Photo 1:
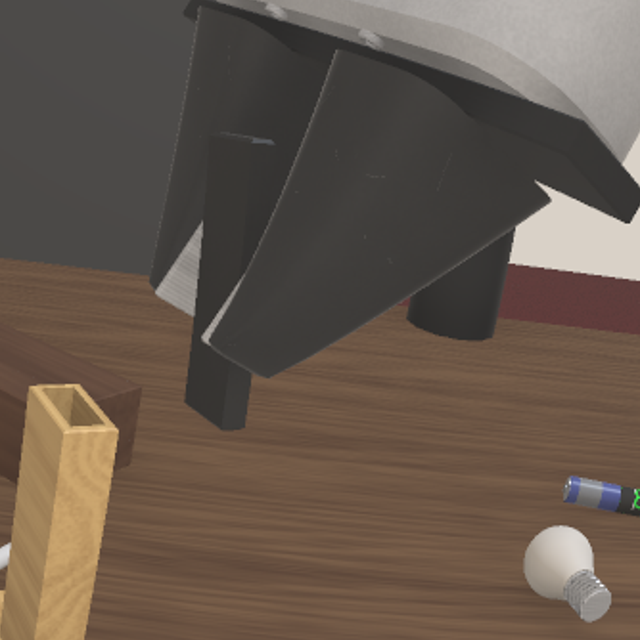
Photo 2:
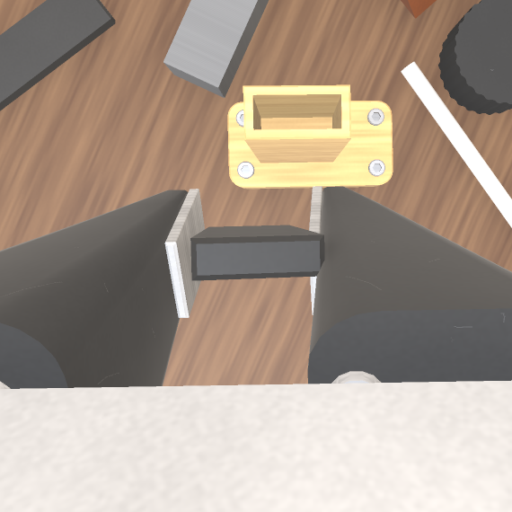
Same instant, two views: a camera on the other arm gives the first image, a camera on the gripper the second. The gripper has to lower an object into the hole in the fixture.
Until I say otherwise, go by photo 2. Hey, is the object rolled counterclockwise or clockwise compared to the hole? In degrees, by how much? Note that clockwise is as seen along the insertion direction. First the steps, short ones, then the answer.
Across its bottom, its midline runs from (212,239) to (285,237)
Matched to the hole, that would run from (212,239) to (285,237)
So it's rolled about 0°
=> 0 deg
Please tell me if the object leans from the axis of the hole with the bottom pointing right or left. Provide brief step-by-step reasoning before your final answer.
Bottom at (249,238)
50 mm back along its center line: (257,253)
If it were straight, that would be at (224,253)
The difference has a component of 32.6 px right
At about 7.21 px/mm, that's 32.6 / 7.21 = 4.5 mm
Its back end leans asin(4.5 / 50) = 5° that way, so its bottom points left
=> Left
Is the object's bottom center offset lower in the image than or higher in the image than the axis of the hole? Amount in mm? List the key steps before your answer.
Bottom at (249,238), hole at (297,112)
Gap along the axis ≈ 0.9 mm
Pushed straight in, it lands at (249,238)
Its miss has a component of 126.4 px down in the image
Scale that way ≈ 4.59 px/mm
Offset = 126.4 / 4.59 = 27.5 mm
=> Lower, 27.5 mm
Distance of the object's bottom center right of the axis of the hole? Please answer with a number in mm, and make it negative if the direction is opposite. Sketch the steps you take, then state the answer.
Bottom at (249,238), hole at (297,112)
Gap along the axis ≈ 0.9 mm
Pushed straight in, it lands at (249,238)
Its miss has a component of 48.0 px left
Scale that way ≈ 4.6 px/mm
Offset = 48.0 / 4.6 = 10.4 mm
=> -10.4
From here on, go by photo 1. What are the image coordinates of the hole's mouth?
(72,406)
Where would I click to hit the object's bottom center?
(213,417)
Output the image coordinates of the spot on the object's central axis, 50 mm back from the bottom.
(239,175)
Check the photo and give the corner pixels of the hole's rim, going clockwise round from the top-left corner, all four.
(41,388), (74,387), (105,424), (70,426)
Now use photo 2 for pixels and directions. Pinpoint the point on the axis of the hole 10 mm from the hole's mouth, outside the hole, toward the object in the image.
(297,104)
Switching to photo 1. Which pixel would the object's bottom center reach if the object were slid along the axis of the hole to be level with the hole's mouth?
(212,421)
